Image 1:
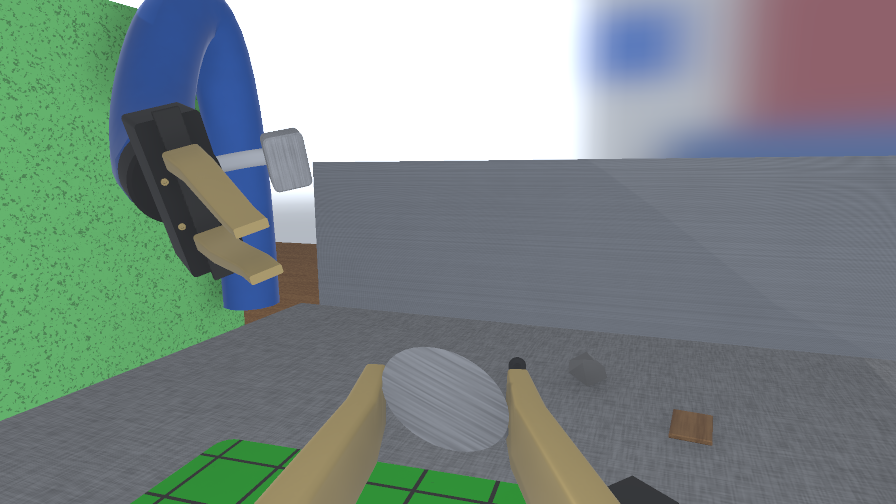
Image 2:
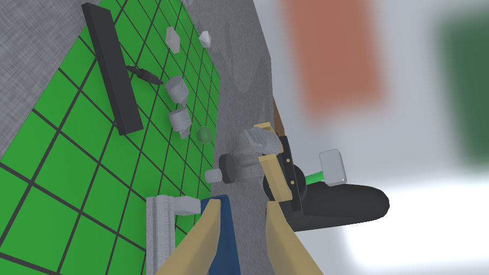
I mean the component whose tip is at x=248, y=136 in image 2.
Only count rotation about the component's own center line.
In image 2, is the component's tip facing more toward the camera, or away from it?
toward
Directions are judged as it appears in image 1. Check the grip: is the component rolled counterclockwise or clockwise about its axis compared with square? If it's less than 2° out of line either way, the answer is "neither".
clockwise
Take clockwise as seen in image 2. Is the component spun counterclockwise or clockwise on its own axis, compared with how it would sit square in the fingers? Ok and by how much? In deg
counterclockwise, 26.2°
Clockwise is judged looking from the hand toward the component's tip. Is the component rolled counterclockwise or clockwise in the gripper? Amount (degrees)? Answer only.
clockwise, 26.2°
